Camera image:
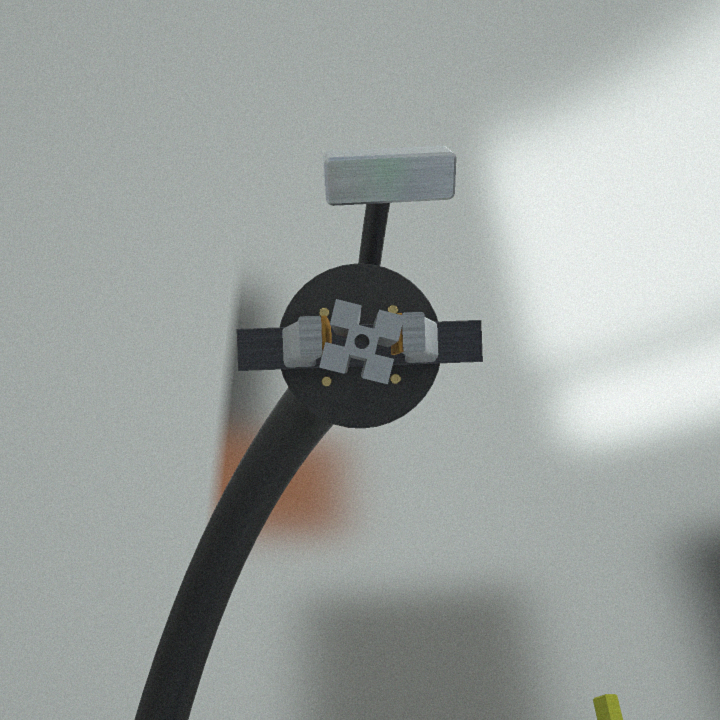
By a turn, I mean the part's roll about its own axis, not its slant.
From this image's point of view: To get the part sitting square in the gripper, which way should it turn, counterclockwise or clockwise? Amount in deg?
Counterclockwise, 16 deg

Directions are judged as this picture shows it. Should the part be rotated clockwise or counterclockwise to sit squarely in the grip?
Counterclockwise

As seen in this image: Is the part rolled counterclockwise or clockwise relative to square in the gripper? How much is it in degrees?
Clockwise, 16 deg

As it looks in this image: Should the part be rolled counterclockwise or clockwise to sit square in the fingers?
Counterclockwise
